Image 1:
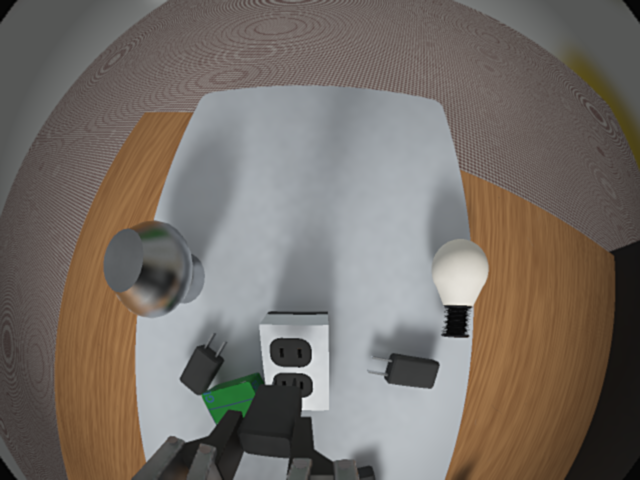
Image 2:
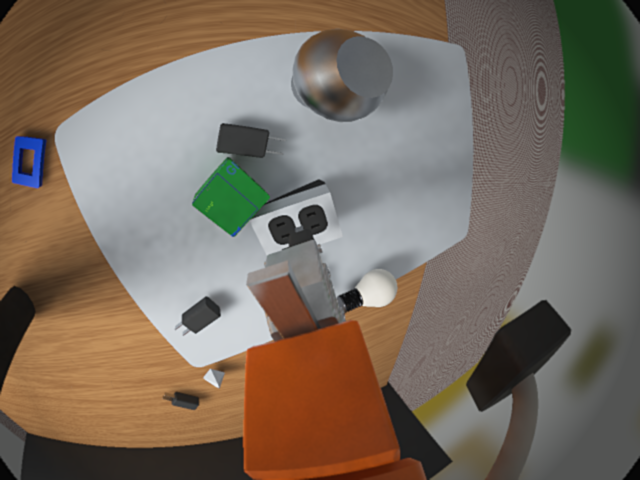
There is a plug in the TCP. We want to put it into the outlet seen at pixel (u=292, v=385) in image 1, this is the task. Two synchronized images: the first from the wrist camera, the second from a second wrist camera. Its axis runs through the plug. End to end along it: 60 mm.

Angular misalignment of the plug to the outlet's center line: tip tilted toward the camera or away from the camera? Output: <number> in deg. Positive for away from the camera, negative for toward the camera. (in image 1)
1
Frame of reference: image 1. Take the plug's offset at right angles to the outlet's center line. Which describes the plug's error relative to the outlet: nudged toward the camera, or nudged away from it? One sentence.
It's nudged toward the camera.
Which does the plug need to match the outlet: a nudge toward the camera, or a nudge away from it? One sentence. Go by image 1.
It needs a nudge away from the camera.
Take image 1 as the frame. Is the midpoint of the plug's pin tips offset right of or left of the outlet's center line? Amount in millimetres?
Left, 5.6 mm
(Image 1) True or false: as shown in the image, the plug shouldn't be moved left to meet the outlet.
True
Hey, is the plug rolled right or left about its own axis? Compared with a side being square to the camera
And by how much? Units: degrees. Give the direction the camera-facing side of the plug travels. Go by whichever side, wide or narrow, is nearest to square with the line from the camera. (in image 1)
Left, 17 degrees
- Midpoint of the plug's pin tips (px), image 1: [285, 381]
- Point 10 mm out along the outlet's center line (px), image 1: [291, 393]
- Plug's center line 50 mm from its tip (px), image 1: [269, 433]
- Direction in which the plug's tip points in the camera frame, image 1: [0.03, 0.01, 1.00]
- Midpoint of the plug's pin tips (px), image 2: [301, 233]
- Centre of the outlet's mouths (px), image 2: [283, 230]
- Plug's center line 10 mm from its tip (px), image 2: [302, 239]
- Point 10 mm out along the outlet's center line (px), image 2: [283, 236]
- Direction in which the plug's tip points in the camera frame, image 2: [-0.15, -0.50, 0.85]
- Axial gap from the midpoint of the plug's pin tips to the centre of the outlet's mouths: 18.8 mm
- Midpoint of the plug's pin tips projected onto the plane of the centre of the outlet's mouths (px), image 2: [300, 223]
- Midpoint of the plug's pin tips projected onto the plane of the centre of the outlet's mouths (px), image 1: [289, 367]
